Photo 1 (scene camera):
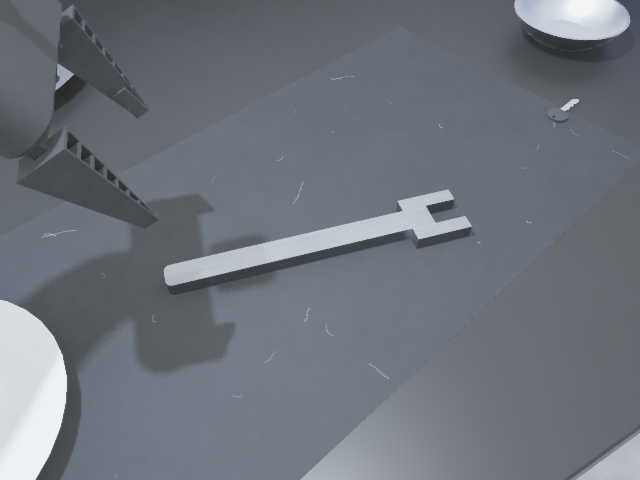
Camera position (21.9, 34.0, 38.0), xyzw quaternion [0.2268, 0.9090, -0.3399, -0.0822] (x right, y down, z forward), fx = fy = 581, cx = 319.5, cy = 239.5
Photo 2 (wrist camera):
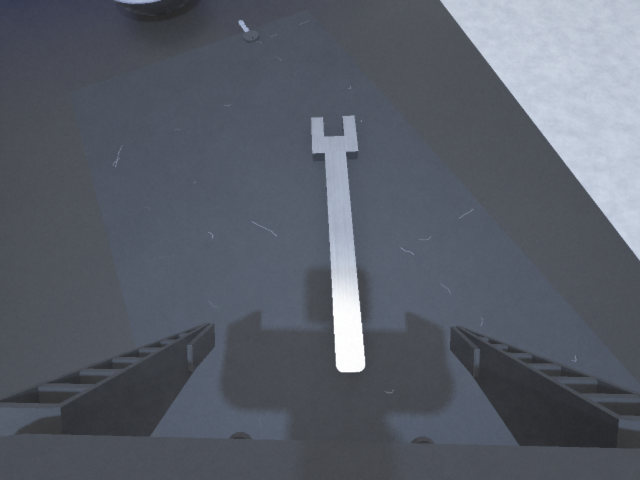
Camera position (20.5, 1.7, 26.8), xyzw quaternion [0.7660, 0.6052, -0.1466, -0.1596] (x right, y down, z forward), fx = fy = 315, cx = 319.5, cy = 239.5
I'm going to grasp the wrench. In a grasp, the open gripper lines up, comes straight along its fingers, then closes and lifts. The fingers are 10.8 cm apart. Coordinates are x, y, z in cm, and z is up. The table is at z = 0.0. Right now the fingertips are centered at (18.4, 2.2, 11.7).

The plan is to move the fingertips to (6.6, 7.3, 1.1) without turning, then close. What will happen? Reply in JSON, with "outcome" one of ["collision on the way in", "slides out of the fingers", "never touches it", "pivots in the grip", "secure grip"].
{"outcome": "secure grip"}

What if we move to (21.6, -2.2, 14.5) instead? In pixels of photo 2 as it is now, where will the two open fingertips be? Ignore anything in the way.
(64, 450) and (389, 459)

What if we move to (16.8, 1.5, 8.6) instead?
(219, 316) and (408, 318)

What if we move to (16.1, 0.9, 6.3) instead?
(220, 316) and (387, 318)

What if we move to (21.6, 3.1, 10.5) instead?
(250, 402) and (488, 407)
